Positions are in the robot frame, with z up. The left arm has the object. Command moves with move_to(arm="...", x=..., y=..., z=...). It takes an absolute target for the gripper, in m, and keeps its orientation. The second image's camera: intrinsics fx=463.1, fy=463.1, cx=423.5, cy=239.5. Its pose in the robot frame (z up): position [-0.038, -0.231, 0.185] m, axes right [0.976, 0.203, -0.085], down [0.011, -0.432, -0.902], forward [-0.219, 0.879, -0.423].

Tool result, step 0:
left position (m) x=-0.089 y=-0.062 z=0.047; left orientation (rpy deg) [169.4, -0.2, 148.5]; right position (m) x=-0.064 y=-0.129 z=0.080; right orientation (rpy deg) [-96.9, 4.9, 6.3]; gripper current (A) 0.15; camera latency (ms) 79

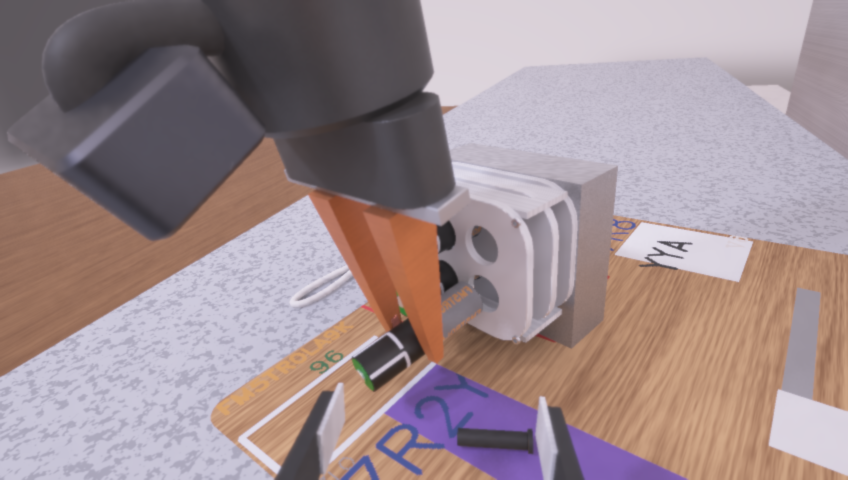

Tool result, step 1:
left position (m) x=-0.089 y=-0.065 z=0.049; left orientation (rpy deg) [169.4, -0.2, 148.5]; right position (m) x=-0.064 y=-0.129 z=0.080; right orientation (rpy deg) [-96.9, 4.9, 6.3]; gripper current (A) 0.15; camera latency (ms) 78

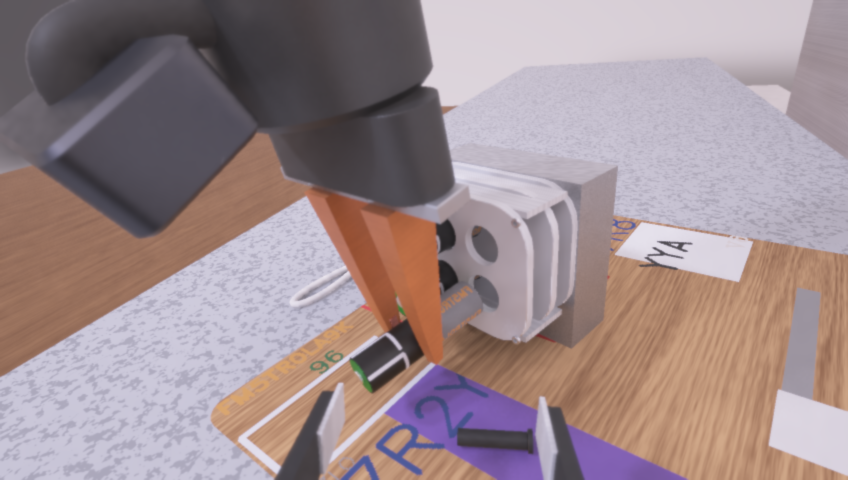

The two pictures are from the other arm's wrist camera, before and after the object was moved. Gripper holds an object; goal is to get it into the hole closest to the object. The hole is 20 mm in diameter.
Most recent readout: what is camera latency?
78 ms
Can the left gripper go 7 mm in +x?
move_to(arm="left", x=-0.082, y=-0.065, z=0.049)
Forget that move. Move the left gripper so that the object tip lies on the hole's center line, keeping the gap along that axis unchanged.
move_to(arm="left", x=-0.085, y=-0.068, z=0.050)
